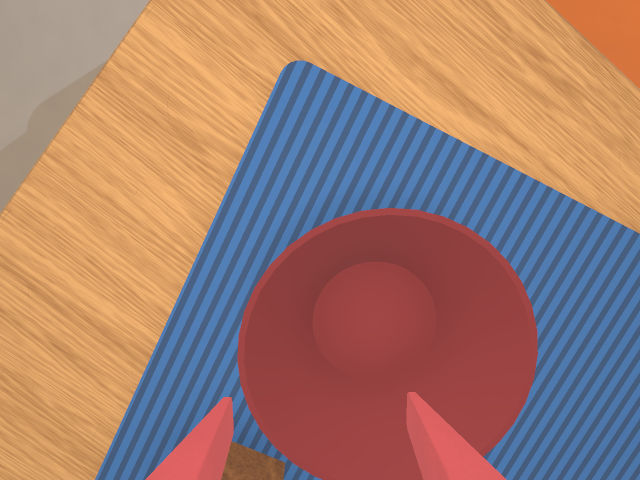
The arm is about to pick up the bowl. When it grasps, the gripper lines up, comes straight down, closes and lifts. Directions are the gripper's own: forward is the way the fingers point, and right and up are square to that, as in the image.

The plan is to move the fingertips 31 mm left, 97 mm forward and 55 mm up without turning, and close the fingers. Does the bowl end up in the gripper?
No

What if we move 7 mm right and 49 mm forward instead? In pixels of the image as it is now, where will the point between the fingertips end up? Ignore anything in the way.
(332, 354)

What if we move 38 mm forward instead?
(318, 363)
